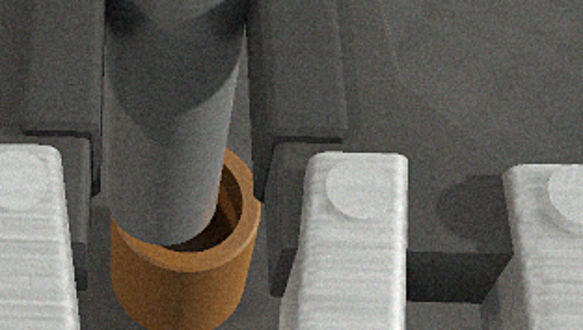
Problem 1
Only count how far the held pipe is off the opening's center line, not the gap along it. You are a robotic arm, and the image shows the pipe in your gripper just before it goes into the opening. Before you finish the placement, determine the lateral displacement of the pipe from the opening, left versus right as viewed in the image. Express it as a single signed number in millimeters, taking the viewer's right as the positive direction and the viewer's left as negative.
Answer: -3 mm
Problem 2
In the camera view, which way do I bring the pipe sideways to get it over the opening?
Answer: To the right
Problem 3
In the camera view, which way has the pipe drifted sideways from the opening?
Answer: To the left
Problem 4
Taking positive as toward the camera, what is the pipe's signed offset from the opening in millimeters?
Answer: +3 mm
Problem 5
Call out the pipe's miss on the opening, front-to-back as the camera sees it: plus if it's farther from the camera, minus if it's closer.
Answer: -3 mm
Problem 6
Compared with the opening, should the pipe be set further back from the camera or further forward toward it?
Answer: Further back
